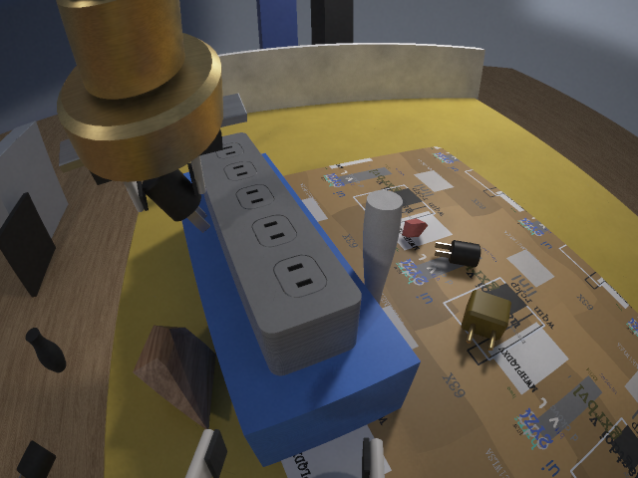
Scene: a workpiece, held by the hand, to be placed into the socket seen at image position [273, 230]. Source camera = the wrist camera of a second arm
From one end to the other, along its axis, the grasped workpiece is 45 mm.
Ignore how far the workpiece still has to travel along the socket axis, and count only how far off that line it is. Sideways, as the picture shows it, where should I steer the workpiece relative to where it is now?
Further right
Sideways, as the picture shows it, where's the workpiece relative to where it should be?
Too far left
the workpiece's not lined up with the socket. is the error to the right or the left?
to the left
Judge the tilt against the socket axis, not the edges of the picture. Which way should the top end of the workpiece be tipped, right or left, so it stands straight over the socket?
It should be tipped right.
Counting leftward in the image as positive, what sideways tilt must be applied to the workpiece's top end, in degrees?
-27°
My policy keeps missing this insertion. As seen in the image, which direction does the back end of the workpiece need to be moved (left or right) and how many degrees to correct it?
Right, 27 degrees
